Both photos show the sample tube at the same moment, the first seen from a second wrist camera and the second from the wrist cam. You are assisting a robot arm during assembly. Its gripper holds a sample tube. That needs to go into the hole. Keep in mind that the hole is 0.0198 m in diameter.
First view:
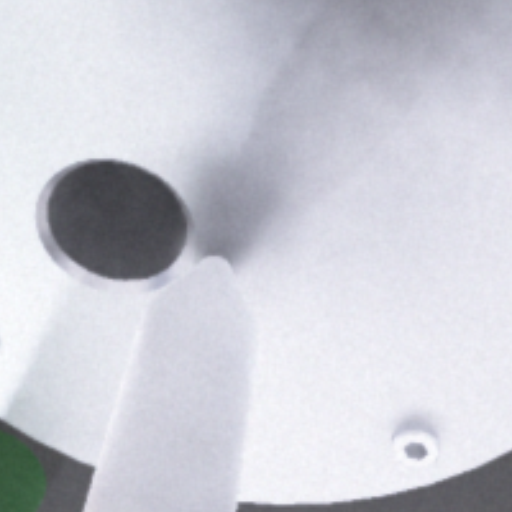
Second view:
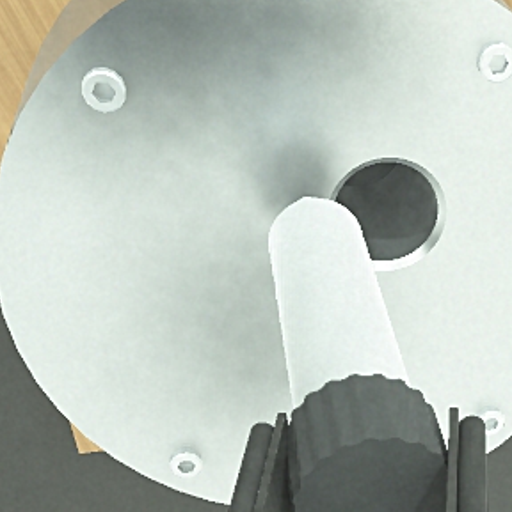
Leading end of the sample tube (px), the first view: (215, 267)
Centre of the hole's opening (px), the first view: (114, 228)
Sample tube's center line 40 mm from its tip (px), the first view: (165, 490)
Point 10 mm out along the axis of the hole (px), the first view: (97, 273)
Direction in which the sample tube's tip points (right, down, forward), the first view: [0.22, -0.44, 0.87]
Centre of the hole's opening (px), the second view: (387, 216)
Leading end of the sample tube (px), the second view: (307, 207)
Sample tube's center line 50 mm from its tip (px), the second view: (342, 353)
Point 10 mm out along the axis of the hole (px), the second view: (397, 239)
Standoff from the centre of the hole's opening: 0.2 mm
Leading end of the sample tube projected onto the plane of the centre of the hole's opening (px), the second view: (307, 206)
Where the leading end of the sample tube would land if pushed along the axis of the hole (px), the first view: (216, 266)

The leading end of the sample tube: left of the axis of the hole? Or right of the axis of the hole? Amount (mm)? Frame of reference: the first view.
Right, 14.8 mm

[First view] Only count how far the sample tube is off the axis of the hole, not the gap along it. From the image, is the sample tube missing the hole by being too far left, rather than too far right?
No

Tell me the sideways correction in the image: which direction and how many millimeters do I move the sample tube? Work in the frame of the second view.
Right, 13.3 mm

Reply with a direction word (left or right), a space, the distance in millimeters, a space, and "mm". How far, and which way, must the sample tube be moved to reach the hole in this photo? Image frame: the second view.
right 13.3 mm
